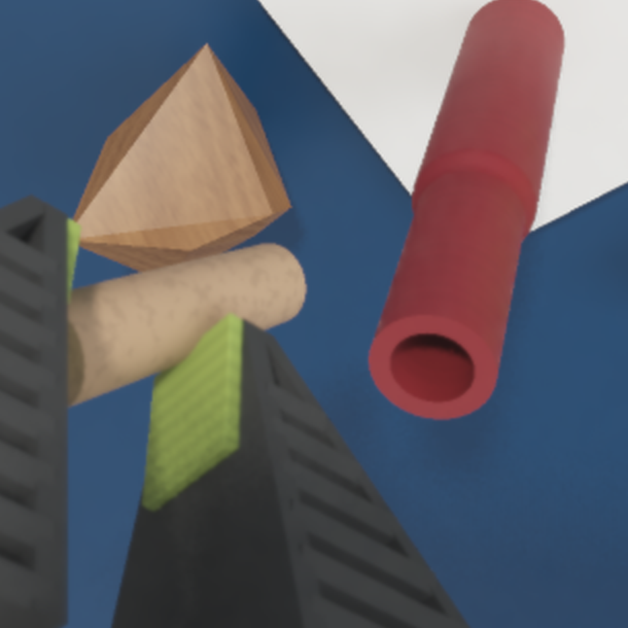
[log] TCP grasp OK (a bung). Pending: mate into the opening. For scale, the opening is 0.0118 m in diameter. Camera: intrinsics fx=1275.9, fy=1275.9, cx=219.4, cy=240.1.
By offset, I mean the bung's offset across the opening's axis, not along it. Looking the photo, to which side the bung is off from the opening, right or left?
Left
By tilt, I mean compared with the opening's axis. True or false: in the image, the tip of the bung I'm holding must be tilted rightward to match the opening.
False
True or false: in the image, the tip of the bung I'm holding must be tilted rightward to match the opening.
False
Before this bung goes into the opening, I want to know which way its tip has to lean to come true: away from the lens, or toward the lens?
Toward the lens
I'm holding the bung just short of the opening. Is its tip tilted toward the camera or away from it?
Away from the camera.
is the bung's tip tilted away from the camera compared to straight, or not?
yes
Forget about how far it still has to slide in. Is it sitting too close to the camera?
Yes
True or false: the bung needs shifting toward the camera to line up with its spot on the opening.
False
